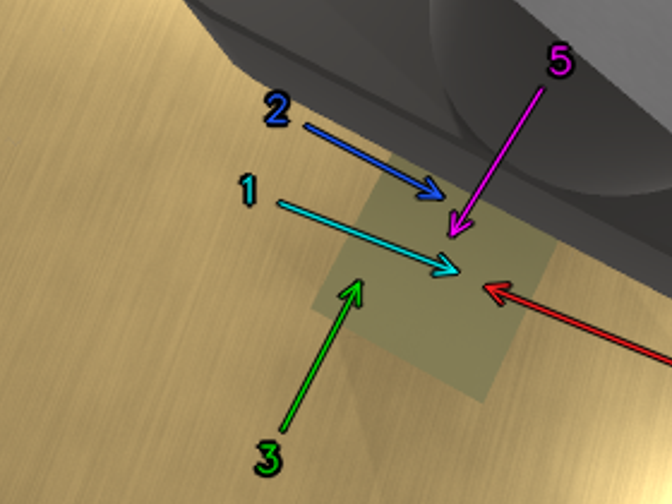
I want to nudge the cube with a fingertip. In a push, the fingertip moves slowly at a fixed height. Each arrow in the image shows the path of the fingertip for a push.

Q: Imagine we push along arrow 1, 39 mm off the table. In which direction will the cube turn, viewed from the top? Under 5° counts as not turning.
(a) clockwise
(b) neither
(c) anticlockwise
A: b

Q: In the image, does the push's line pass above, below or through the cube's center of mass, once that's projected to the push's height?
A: Through it

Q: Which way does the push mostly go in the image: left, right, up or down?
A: right

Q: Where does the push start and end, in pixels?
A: From [280, 203] to [455, 271]
